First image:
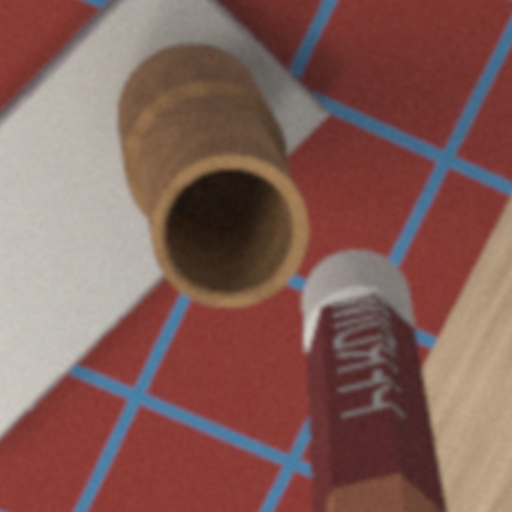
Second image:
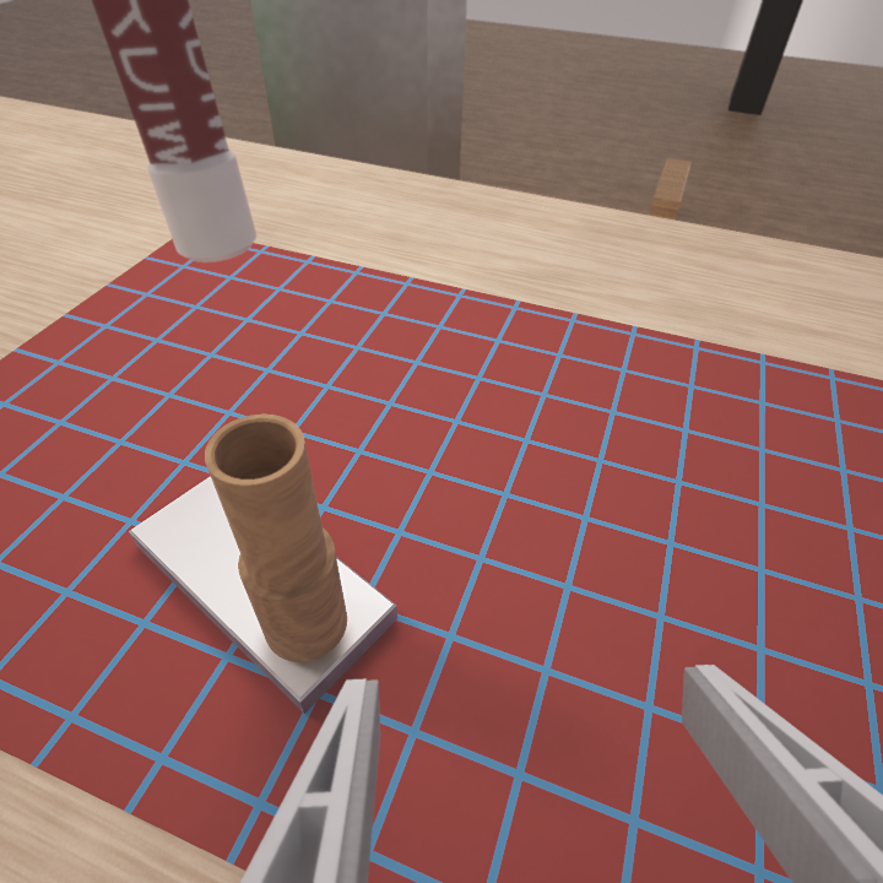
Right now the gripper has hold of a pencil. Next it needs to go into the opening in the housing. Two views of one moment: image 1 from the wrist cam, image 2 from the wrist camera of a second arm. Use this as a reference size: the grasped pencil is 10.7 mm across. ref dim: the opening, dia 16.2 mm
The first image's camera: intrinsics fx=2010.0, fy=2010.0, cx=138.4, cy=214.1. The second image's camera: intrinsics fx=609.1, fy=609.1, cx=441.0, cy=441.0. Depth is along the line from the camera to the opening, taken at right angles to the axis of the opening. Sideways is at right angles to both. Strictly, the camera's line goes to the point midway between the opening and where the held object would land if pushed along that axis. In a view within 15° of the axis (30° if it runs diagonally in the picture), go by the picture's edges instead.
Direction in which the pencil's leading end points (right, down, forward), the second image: [0.07, 0.76, 0.65]
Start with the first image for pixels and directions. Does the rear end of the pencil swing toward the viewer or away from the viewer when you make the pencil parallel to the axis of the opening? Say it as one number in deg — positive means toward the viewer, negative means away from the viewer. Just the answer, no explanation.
2
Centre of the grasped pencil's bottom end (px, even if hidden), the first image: (355, 296)
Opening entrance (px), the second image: (255, 447)
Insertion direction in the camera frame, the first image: [-0.04, -0.24, 0.97]
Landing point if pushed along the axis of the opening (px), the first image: (299, 186)
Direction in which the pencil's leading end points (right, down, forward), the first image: [0.06, -0.32, 0.95]
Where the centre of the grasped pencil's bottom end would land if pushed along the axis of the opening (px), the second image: (279, 478)
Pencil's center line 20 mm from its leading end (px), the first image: (364, 374)
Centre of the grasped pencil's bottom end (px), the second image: (219, 248)
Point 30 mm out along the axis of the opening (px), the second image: (219, 324)
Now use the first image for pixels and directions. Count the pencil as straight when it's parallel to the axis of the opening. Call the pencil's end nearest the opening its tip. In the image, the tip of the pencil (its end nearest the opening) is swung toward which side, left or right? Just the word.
right
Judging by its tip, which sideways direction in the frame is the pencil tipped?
Right
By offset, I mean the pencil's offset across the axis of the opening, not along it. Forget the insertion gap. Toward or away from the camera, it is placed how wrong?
Too much toward the camera
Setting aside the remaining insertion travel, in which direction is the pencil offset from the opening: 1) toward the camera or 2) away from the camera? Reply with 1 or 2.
1
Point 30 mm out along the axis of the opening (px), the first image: (253, 300)
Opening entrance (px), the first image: (229, 232)
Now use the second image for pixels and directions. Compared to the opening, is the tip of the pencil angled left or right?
Right.
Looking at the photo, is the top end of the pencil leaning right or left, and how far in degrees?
Left, 2°
